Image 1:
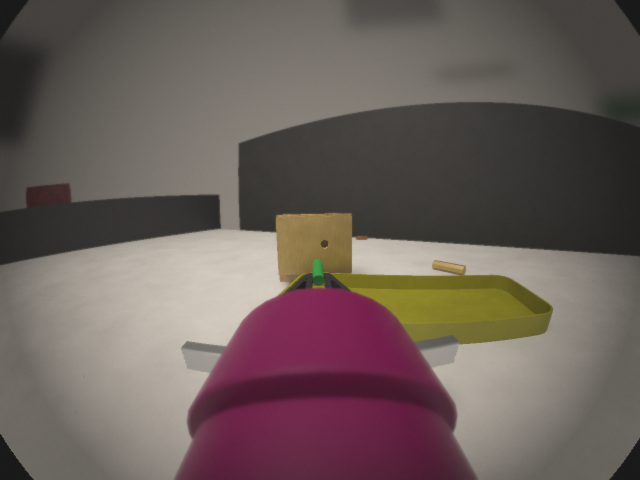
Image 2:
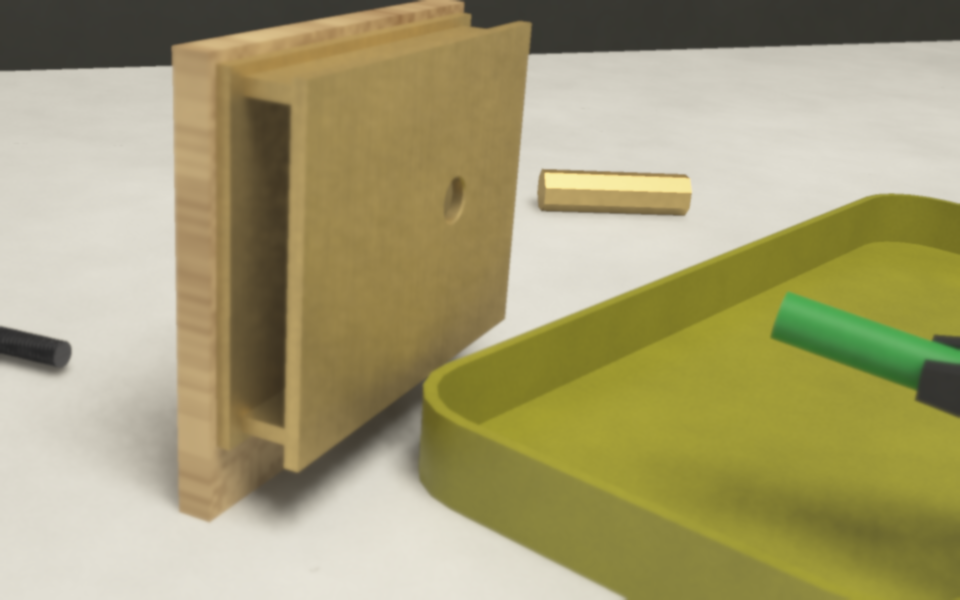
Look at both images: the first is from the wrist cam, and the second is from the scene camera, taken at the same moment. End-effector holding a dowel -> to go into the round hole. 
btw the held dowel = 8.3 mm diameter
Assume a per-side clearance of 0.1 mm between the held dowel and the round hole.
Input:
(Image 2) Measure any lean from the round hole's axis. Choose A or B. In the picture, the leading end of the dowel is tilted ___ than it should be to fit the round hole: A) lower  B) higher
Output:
B

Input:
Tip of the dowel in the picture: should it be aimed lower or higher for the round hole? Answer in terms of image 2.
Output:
lower

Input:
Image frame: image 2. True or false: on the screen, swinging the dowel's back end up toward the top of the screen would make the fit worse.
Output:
False

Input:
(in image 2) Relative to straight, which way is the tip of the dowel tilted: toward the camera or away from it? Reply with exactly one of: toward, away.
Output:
toward

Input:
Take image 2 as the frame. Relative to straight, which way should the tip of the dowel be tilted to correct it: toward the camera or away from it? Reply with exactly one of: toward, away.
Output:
away

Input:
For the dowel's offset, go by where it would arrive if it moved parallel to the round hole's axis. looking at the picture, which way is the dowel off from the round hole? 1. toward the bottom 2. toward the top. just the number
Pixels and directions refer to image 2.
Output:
1

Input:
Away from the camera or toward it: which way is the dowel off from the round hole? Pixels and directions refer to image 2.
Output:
toward

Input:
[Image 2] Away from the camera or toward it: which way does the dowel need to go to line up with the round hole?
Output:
away
